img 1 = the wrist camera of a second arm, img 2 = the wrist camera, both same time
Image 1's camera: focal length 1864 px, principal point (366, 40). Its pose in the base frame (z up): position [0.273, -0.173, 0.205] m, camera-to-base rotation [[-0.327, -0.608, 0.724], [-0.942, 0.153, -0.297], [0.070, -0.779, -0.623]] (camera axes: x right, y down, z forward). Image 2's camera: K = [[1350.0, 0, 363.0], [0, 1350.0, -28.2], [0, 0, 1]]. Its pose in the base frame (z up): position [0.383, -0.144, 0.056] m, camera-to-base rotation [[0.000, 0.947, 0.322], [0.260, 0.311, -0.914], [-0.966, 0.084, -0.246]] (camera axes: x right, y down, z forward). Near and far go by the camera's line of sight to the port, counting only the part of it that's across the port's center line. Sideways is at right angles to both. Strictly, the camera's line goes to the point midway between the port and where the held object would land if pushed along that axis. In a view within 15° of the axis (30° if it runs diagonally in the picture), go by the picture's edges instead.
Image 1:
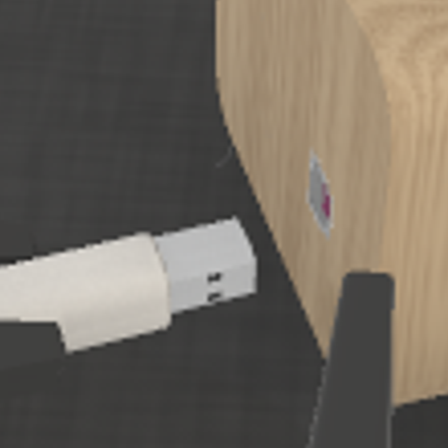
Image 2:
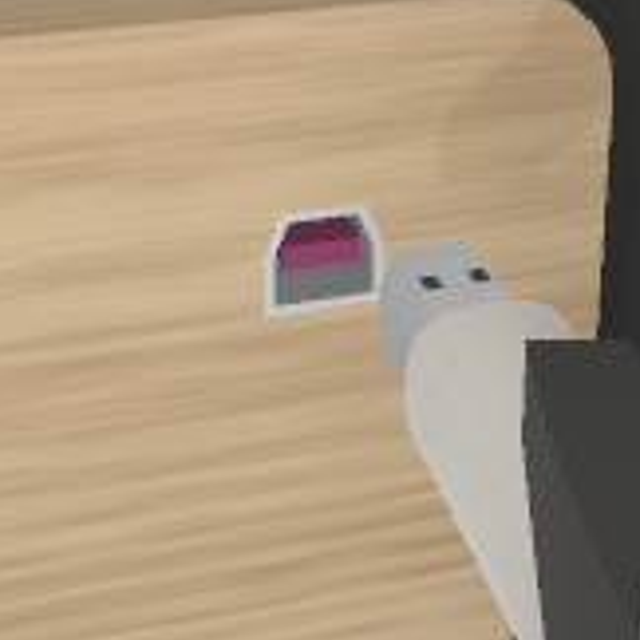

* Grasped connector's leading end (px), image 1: (246, 257)
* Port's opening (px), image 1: (320, 197)
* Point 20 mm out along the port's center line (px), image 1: (173, 225)
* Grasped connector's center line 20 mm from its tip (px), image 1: (99, 293)
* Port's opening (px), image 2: (323, 259)
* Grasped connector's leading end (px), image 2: (430, 288)
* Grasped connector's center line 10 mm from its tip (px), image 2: (475, 357)
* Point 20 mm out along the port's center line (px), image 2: (392, 408)
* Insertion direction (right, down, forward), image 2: [-0.26, -0.31, 0.91]
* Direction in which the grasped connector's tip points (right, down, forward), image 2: [-0.26, -0.25, 0.93]
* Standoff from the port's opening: 10.9 mm
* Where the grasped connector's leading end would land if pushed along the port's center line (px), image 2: (389, 218)
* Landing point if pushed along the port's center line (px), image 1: (325, 242)

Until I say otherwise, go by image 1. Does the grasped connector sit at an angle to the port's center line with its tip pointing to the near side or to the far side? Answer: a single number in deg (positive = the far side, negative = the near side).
2

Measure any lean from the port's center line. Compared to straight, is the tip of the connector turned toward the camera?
No

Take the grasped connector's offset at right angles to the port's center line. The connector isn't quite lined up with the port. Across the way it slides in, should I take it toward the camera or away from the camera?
toward

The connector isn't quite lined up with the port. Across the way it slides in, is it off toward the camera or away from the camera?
away

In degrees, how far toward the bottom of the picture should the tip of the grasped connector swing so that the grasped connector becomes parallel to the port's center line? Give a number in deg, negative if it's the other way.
3

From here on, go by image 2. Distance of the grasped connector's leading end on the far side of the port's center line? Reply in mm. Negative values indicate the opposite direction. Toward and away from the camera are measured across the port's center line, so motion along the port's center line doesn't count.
-0.5
